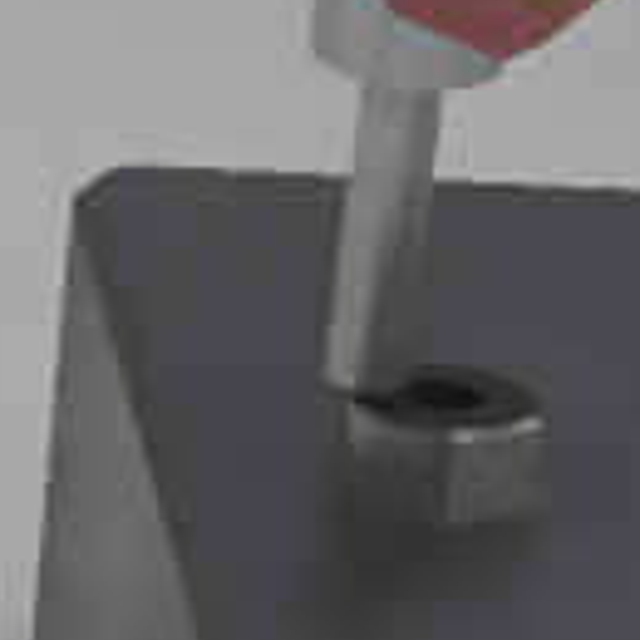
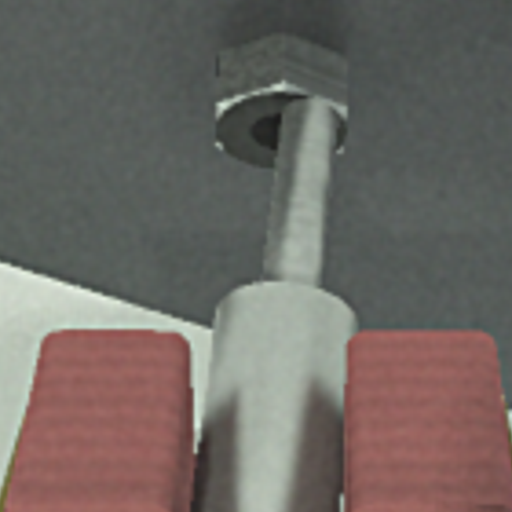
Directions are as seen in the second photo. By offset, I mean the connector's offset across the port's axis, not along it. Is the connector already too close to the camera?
Yes
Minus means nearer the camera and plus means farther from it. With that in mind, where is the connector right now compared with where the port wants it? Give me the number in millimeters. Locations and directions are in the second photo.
-3 mm
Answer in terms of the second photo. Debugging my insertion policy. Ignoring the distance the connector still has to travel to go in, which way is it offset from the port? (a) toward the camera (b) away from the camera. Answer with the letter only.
a
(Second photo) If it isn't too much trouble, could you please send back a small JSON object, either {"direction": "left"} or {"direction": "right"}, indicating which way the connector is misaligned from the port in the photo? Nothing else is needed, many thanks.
{"direction": "right"}
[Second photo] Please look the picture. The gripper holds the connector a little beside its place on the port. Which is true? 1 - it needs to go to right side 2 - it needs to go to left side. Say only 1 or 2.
2
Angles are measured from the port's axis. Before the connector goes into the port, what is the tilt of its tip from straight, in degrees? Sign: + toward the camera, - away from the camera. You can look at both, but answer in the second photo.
-3.0°
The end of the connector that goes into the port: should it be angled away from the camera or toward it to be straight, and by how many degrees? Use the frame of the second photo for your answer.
Toward the camera, 3.0°
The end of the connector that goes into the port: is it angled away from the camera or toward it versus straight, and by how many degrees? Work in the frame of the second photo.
Away from the camera, 3.0°
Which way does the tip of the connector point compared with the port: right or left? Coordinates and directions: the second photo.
Right
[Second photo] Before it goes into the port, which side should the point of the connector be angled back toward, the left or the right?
It should be angled back toward the left.
